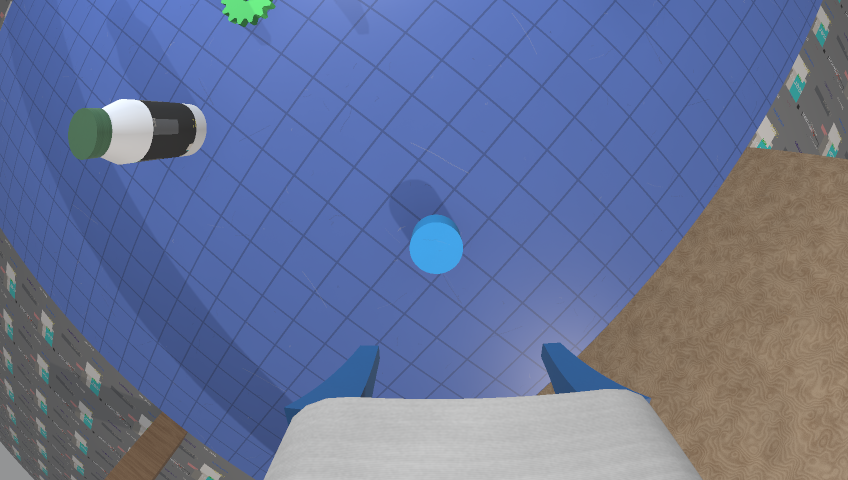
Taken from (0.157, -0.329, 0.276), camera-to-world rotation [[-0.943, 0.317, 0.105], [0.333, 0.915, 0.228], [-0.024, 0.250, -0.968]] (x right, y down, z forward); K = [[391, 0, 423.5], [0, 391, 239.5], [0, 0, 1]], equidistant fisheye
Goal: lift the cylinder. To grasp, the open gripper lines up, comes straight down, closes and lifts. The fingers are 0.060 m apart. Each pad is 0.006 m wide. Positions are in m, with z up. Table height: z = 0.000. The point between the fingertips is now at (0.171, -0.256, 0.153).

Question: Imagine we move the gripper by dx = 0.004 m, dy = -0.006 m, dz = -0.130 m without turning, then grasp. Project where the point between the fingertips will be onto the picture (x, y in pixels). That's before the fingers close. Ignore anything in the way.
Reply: (440, 246)

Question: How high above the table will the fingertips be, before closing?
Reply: 0.023 m

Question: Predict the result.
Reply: It's held firmly, and lifts cleanly.

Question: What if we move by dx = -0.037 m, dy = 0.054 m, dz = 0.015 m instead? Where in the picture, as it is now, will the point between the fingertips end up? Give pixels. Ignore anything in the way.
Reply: (589, 446)

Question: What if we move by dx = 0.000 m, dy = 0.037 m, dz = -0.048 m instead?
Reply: (476, 362)

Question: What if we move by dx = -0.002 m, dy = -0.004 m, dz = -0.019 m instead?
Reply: (460, 319)

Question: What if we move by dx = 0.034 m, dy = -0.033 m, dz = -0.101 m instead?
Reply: (378, 233)

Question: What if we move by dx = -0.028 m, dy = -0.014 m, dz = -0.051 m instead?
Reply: (502, 253)

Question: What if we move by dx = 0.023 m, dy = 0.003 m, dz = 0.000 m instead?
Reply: (405, 376)

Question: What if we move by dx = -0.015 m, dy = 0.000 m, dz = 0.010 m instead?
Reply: (505, 355)

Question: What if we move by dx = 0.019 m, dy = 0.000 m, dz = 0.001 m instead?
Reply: (412, 367)
